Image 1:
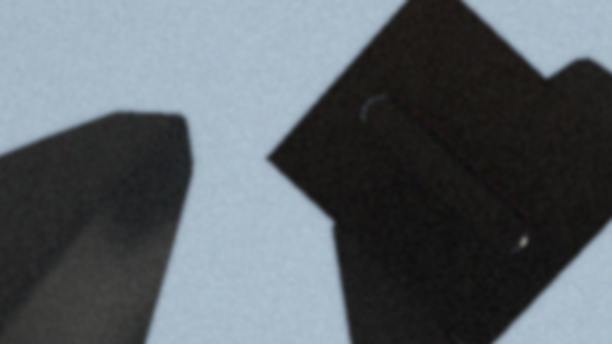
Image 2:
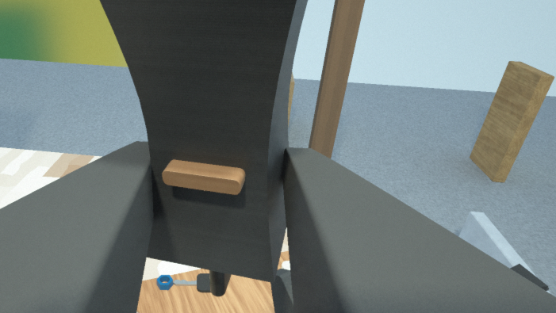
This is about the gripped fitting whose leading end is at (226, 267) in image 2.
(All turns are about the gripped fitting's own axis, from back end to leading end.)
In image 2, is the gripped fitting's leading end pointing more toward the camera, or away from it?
away
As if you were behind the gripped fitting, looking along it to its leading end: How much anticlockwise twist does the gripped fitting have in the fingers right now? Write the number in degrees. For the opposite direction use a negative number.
-14
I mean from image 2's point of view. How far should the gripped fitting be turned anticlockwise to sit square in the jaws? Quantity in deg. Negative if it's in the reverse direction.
14
